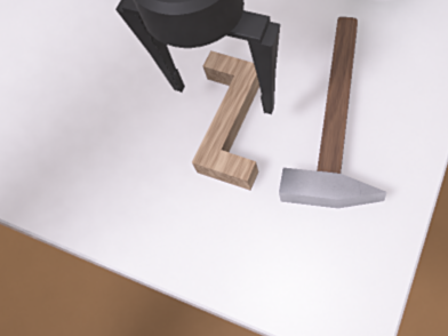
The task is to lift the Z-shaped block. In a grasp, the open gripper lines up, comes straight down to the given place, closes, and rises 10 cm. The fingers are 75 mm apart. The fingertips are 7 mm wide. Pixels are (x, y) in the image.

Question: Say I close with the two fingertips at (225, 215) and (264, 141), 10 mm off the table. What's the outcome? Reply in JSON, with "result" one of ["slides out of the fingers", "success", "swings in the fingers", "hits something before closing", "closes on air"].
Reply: {"result": "success"}
